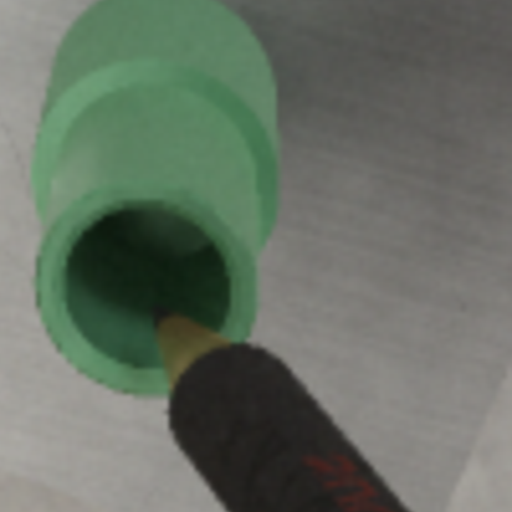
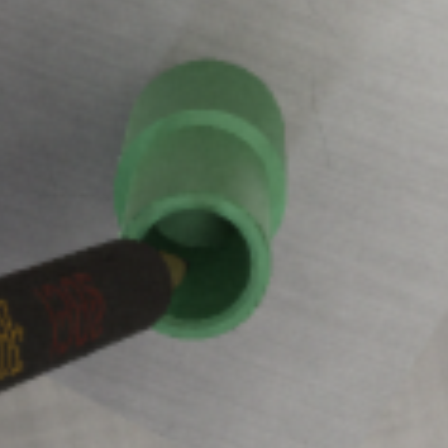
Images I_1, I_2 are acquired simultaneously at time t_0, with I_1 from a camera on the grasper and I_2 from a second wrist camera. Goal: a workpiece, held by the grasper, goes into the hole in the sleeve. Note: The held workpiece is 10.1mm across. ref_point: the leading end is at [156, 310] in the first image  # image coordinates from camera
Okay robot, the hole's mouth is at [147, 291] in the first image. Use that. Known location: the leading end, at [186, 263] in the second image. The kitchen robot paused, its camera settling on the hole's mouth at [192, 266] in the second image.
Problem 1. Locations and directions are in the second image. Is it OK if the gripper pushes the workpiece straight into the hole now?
No. Tilt the workpiece's rear end 17 deg right and 7 deg down in the image, pivoting on its leading end. Then slide it straight in.
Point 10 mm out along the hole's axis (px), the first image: [144, 326]
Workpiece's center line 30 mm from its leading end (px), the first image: [276, 462]
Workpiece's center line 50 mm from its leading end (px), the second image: [19, 326]
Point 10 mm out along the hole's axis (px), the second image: [190, 290]
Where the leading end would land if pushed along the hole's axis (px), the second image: [186, 258]
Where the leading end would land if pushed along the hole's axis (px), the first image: [157, 302]
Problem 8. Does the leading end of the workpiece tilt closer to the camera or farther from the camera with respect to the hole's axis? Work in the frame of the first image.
Closer
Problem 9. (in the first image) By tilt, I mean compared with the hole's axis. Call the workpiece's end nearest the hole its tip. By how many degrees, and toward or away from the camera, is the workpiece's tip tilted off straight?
4 degrees, toward the camera.
